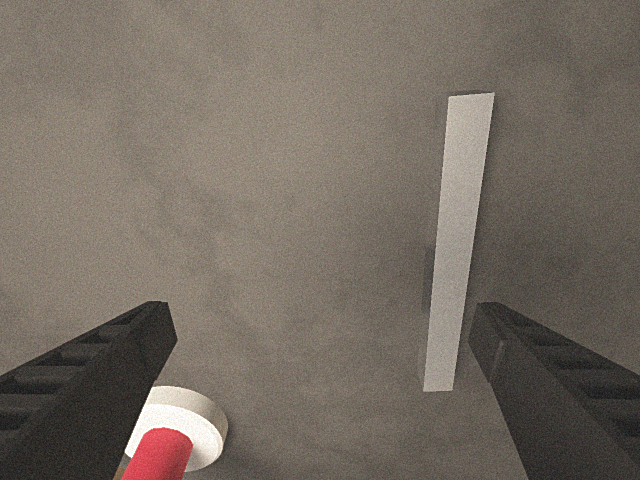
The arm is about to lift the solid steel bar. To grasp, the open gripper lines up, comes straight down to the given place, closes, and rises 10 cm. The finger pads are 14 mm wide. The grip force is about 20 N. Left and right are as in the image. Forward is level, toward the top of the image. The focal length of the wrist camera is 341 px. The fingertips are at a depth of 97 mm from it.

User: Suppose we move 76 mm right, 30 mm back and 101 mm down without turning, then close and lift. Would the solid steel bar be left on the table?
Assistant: No

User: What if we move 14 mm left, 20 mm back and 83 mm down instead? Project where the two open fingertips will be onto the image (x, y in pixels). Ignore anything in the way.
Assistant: (217, 244) and (377, 243)

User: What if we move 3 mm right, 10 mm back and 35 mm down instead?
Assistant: (220, 280) and (439, 281)

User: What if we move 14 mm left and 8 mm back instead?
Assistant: (132, 340) and (417, 342)

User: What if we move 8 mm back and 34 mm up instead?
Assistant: (115, 460) and (527, 465)
